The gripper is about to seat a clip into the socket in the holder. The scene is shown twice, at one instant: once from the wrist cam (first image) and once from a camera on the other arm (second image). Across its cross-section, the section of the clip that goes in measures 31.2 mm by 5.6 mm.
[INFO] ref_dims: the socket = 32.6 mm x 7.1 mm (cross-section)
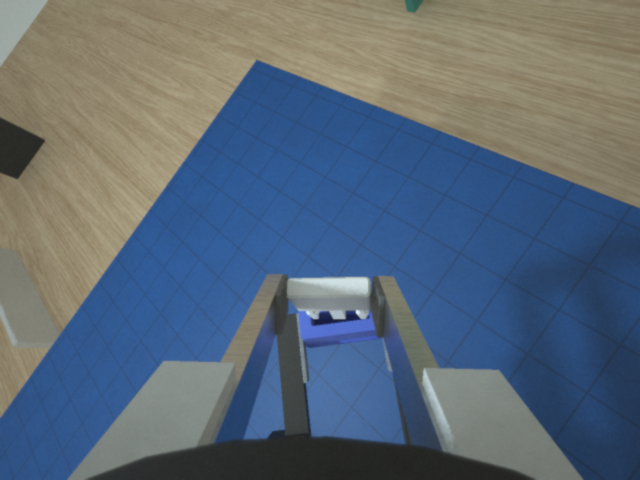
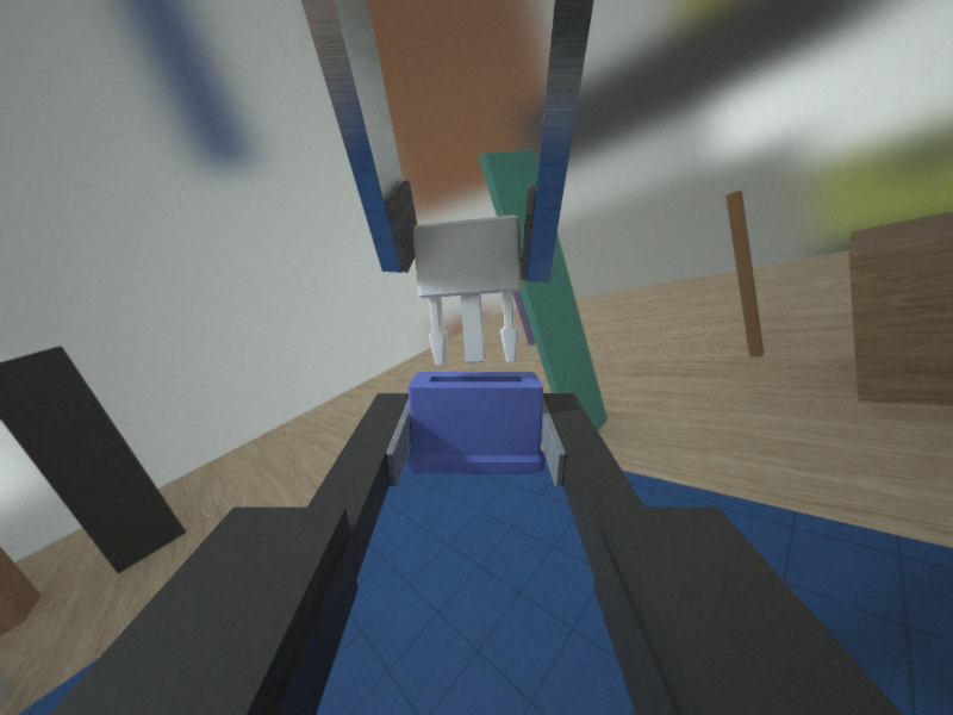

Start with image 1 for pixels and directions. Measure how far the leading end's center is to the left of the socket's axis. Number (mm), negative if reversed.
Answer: 0.0
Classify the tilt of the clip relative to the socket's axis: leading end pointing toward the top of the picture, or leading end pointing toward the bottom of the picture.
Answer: Down
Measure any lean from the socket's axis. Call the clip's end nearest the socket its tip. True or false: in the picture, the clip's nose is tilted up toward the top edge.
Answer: False
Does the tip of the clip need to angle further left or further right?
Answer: Further left
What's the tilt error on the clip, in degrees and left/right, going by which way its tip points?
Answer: 4° right
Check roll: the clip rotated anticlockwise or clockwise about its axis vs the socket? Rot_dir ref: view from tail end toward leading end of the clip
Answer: Clockwise
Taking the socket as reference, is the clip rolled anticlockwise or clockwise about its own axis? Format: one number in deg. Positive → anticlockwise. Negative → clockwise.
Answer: -8
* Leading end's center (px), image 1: (339, 313)
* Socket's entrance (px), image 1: (340, 315)
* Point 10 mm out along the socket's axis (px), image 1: (339, 312)
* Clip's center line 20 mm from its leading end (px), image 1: (334, 303)
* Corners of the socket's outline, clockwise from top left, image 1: (309, 313), (368, 305), (371, 318), (311, 326)
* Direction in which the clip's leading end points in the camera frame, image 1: [0.16, 0.42, 0.89]
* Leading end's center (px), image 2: (475, 361)
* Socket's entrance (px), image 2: (475, 379)
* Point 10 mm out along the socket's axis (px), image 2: (475, 351)
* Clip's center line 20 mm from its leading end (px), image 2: (471, 304)
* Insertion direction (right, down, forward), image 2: [0.00, 0.98, 0.21]
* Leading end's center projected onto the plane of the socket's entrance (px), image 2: (475, 379)
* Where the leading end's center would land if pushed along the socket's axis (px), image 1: (340, 316)
